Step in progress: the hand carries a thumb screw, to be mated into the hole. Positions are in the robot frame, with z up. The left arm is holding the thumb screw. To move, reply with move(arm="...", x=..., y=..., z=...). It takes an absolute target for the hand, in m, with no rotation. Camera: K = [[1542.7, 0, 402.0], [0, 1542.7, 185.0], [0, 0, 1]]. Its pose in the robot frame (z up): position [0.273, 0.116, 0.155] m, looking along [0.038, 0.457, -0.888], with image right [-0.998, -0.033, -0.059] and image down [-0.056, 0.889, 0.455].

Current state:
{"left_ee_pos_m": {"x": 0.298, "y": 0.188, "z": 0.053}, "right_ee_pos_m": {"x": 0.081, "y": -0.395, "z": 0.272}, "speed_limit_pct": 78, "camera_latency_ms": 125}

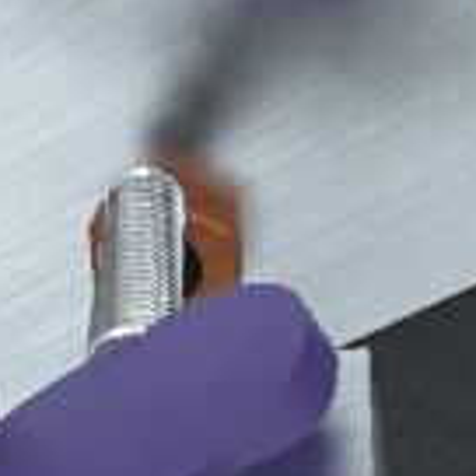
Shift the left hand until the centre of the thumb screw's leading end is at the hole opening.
move(arm="left", x=0.297, y=0.196, z=0.052)

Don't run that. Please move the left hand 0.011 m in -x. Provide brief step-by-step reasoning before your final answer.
Now at {"x": 0.298, "y": 0.188, "z": 0.053}
Move by {"x": -0.011, "y": 0.000, "z": 0.000}
x: 0.298 - 0.011 = 0.287
y: 0.188 + 0.000 = 0.188
z: 0.053 + 0.000 = 0.053
So: move(arm="left", x=0.287, y=0.188, z=0.053)
